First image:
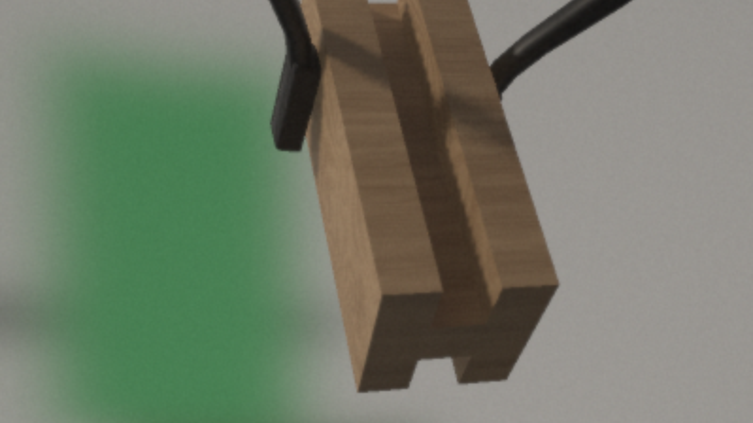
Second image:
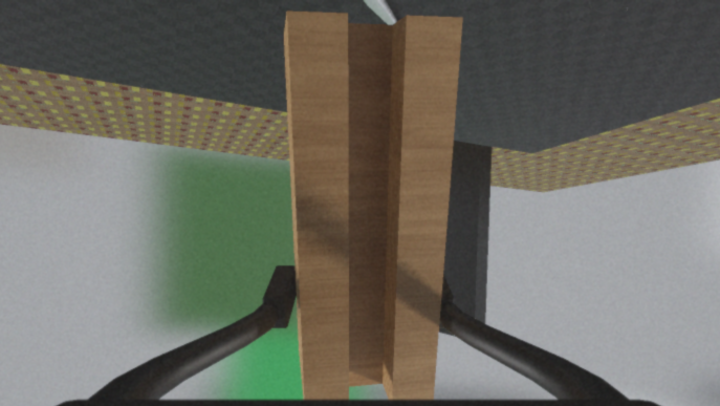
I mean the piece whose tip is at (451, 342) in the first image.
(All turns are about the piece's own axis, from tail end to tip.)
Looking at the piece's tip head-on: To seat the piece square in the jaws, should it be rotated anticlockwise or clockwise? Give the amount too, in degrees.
Clockwise, 10°
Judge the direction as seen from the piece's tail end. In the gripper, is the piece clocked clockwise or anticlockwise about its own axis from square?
Clockwise
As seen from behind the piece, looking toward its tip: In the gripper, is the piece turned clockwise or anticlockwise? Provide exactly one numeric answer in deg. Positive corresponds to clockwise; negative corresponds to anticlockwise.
+10
